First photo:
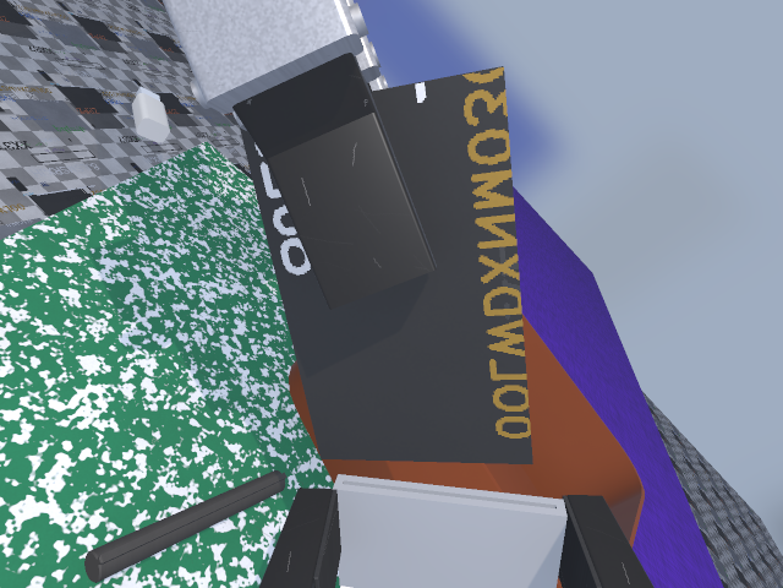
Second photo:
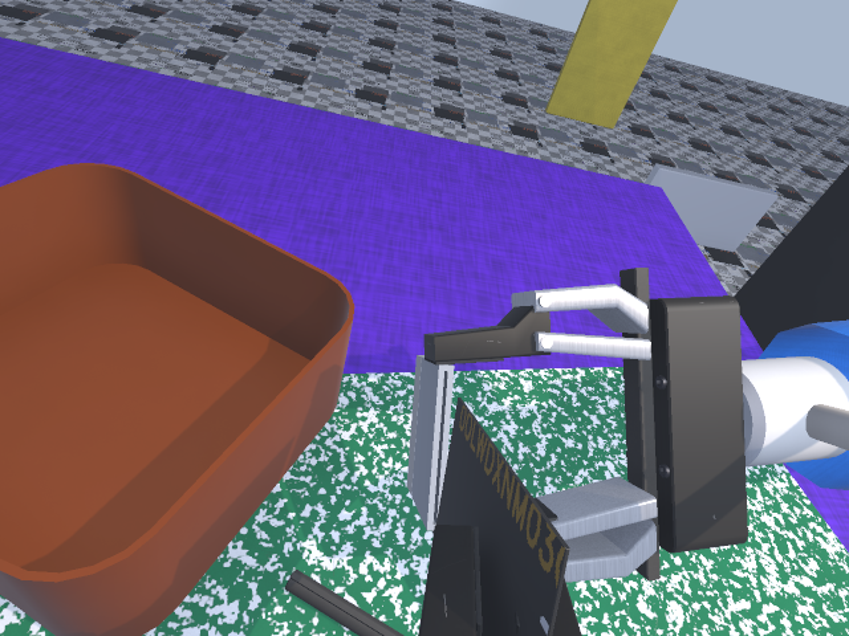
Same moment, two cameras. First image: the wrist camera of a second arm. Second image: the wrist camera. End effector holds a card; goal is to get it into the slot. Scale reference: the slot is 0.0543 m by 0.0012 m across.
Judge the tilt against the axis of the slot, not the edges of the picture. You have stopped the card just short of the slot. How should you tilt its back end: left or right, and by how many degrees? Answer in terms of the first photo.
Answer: Right, 8°
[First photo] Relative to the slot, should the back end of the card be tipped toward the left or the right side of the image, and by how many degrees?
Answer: Toward the right side, 8 degrees
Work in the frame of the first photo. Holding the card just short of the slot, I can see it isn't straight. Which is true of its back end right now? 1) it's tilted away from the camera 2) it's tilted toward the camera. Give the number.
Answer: 1
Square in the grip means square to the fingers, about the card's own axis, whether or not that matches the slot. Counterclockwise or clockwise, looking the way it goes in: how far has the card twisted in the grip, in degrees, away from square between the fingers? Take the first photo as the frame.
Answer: clockwise, 9 degrees
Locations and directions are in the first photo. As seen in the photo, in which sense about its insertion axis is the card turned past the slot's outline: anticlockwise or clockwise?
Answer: clockwise
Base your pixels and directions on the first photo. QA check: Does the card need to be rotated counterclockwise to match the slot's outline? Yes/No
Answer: Yes
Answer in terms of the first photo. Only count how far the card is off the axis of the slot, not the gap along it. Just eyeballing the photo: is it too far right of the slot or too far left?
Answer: It's too far left.
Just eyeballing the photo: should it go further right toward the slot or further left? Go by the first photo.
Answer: It should go further right.
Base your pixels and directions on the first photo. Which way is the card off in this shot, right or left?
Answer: It's off to the left.
